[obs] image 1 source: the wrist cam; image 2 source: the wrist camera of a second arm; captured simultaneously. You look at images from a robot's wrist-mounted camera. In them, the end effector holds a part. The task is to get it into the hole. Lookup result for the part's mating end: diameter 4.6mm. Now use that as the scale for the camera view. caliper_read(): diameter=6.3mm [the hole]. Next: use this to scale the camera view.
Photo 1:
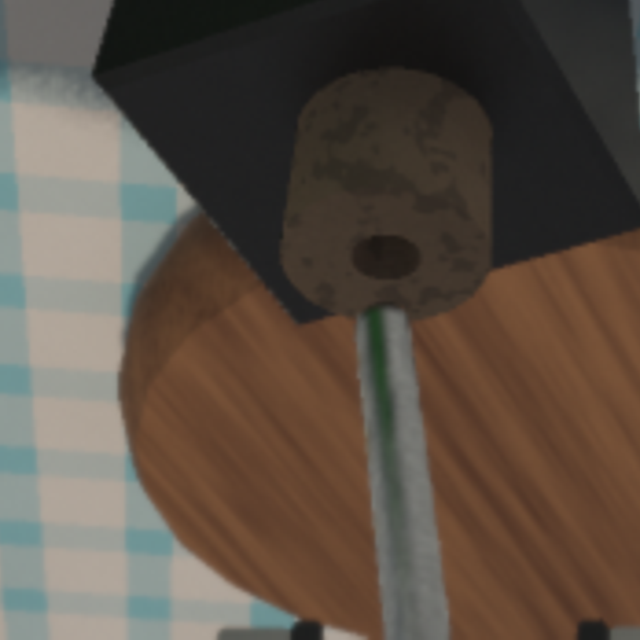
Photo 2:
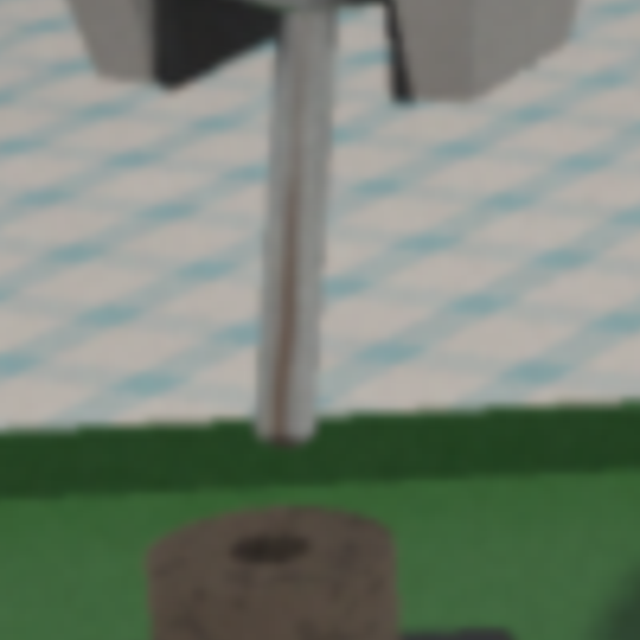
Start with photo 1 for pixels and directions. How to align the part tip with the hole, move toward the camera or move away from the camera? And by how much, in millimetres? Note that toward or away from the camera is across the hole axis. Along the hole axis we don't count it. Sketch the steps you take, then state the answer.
Photo 1: tip at (380, 306), hole at (385, 257)
Photo 2: tip at (283, 444), hole at (270, 549)
Let g be the gap along the axis, d the offset away from photo 1's camera, and s the offset to the right in photo 1
s ≈ -0.2 mm
In photo 1 it looks 3.9 mm out along the axis: 0.79 g + 0.61 d = 3.9
In photo 2 it looks 7.8 mm out along the axis: 0.94 g - 0.29 d - 0.19 s = 7.8
Solving: g = 7.3 mm, d = -3.1 mm
So: Away, 3.1 mm
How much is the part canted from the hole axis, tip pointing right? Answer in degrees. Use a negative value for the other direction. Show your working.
Tip at (380, 306)
20 mm back along its center line: (407, 543)
If it were straight, that would be at (362, 538)
The difference has a component of 44.9 px right
At about 13.58 px/mm, that's 44.9 / 13.58 = 3.3 mm
Its rear end leans asin(3.3 / 20) = 9° that way, so its tip points left
So: -9
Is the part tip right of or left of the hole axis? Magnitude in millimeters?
Left, 0.2 mm
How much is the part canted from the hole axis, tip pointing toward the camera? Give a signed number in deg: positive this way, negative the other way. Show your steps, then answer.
If it were straight, the part would be seen about 54° from end-on
It's seen about 57° from end-on
Its rear end leans 57 - 54 = 3° away from the camera, so its tip points toward the camera
So: 3
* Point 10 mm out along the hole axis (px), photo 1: (378, 356)
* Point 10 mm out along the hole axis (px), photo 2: (261, 423)
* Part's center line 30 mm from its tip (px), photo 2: (304, 75)
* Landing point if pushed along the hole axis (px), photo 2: (289, 535)
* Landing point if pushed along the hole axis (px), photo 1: (385, 235)
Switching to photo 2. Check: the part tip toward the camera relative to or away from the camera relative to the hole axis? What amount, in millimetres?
Away, 2.7 mm
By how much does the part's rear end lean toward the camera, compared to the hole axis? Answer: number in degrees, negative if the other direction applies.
7
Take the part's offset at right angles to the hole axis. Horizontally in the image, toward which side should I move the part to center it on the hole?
The left.
